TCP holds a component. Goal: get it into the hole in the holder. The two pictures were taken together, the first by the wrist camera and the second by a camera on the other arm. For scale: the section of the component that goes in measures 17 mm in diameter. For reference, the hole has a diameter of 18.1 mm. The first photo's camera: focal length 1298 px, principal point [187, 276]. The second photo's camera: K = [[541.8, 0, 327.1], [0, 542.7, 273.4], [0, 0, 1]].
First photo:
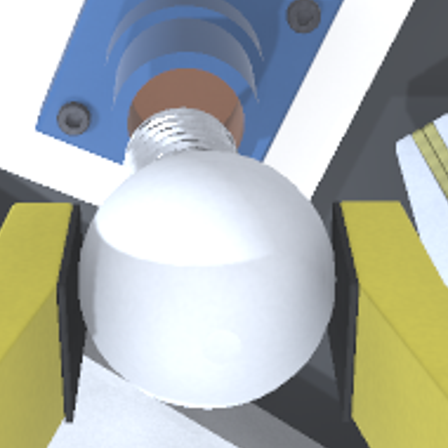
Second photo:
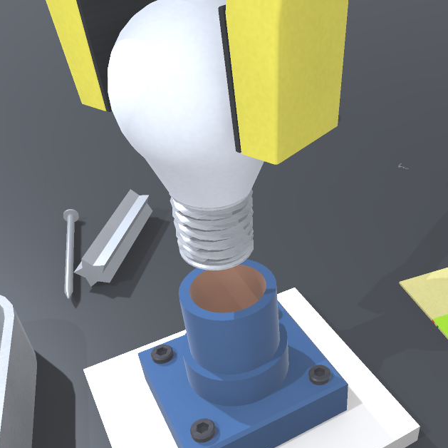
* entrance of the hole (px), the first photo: [186, 124]
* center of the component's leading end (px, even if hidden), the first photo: [180, 158]
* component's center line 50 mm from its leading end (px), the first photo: [219, 337]
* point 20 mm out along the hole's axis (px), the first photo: [187, 175]
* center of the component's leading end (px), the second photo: [216, 247]
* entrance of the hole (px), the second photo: [228, 287]
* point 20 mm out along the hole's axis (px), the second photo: [218, 216]
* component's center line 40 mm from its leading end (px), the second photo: [199, 72]
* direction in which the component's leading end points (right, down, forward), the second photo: [-0.06, 0.73, 0.68]
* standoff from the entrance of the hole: 12 mm
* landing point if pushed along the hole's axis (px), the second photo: [222, 287]
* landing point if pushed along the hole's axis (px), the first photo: [179, 129]

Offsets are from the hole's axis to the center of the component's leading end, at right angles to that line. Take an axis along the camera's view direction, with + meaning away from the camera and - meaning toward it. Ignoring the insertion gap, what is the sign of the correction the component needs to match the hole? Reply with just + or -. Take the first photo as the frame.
-

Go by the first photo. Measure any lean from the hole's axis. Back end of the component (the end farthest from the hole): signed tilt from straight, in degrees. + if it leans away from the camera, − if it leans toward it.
2°

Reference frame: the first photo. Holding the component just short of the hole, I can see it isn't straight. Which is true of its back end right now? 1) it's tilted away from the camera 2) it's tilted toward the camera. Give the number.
1

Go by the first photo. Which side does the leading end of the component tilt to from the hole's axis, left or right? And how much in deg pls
left, 5°

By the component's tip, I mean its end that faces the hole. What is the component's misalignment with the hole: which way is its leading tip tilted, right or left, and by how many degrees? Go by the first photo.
Left, 5 degrees
